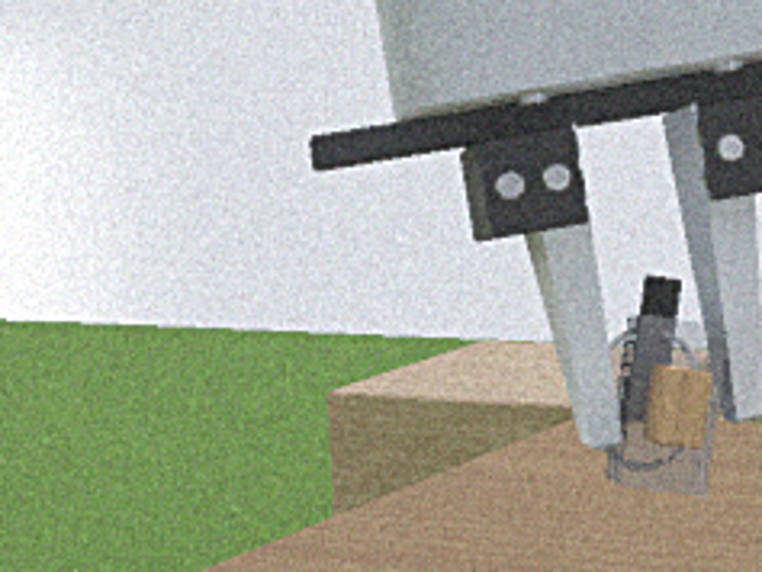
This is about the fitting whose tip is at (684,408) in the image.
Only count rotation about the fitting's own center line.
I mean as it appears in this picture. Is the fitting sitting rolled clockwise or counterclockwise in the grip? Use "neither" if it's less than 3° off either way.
Clockwise

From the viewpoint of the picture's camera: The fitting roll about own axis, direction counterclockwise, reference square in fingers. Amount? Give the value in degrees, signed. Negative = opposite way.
-18

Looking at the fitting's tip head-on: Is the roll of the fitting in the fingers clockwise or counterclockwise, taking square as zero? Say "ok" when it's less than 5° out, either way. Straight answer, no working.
Clockwise

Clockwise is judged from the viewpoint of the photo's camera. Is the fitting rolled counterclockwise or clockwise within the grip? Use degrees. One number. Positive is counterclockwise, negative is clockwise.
-18
